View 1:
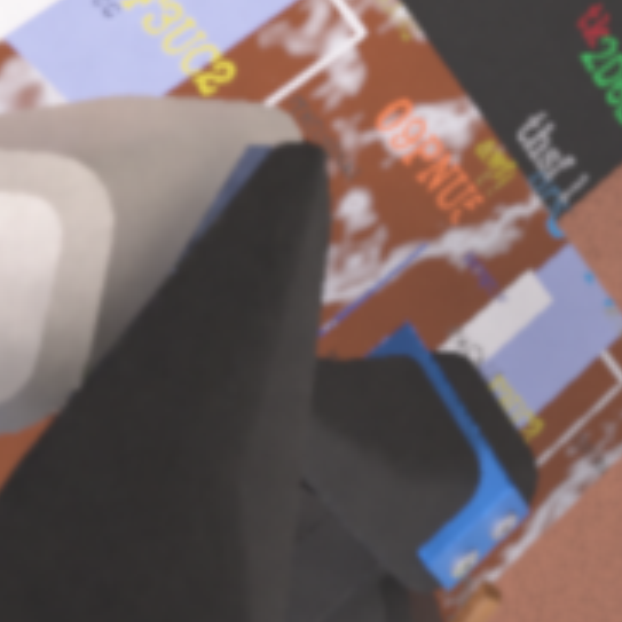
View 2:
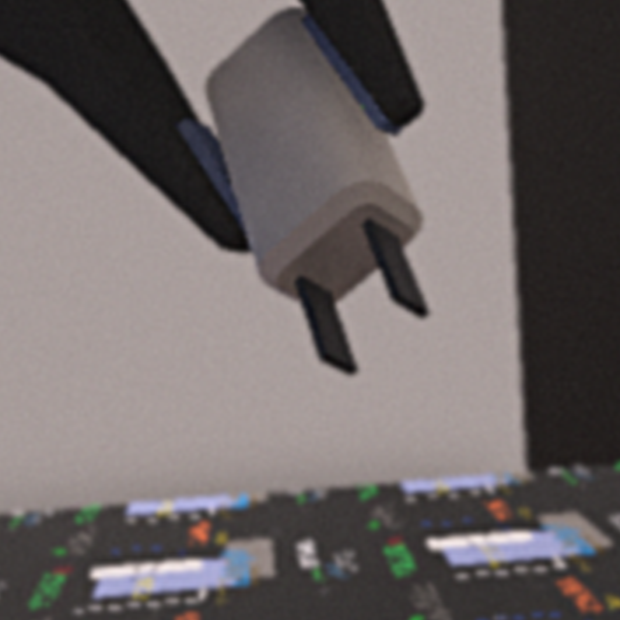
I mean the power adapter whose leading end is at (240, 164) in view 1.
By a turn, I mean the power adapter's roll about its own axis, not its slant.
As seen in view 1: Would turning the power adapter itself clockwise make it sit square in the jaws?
no
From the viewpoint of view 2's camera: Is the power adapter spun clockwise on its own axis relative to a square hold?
no
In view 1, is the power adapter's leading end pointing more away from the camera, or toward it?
away
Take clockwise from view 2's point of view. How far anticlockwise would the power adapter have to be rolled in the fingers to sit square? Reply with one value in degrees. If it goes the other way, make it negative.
-4
